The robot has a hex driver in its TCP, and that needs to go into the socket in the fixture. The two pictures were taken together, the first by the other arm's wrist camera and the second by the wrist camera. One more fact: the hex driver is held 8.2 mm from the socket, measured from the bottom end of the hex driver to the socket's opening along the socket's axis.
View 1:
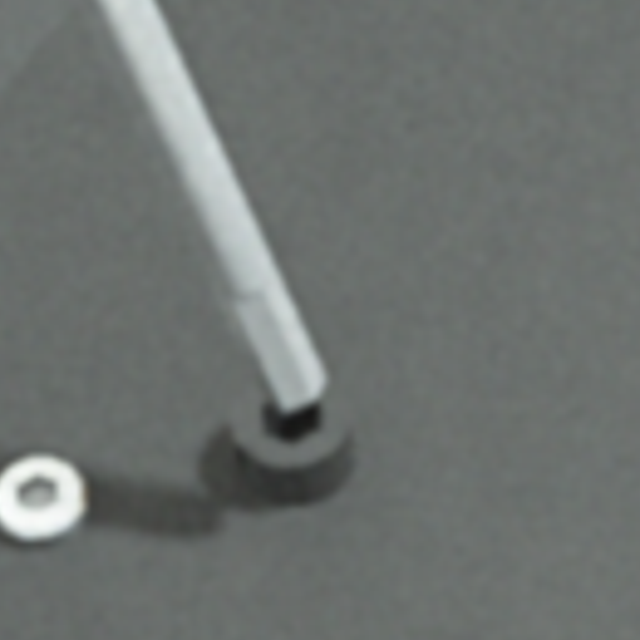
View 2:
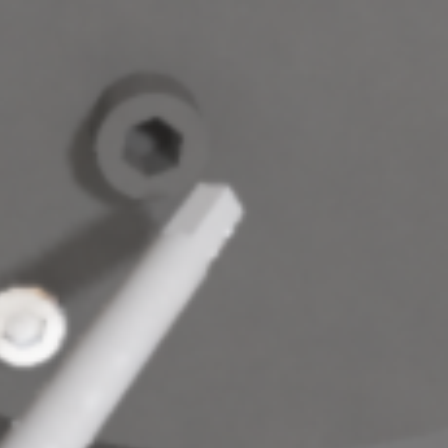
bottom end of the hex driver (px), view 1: (296, 392)
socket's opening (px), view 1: (291, 417)
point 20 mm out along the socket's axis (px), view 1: (263, 237)
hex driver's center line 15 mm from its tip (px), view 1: (214, 216)
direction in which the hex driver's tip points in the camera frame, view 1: [0.22, 0.73, 0.65]
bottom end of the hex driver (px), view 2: (215, 207)
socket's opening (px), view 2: (152, 147)
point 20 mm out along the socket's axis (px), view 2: (184, 247)
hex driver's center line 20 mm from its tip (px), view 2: (134, 318)
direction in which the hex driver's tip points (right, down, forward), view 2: [0.35, -0.26, 0.90]
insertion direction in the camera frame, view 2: [-0.02, -0.25, 0.97]
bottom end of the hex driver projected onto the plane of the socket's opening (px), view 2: (200, 168)
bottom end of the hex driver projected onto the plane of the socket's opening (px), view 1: (306, 461)

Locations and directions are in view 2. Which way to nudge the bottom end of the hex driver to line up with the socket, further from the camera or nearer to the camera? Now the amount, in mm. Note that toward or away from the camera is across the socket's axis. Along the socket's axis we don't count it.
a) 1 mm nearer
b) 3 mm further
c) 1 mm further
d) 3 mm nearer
d

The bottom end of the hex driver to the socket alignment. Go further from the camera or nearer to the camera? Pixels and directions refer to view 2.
nearer

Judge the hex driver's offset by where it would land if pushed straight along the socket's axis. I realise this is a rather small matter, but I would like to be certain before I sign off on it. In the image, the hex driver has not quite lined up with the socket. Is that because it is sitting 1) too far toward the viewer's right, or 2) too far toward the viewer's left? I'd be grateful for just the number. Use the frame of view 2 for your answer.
1

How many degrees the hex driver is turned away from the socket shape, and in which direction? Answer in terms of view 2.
19° clockwise

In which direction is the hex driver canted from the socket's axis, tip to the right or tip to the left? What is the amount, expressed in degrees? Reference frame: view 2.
21° right

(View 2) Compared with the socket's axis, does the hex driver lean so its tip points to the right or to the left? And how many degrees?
21° right
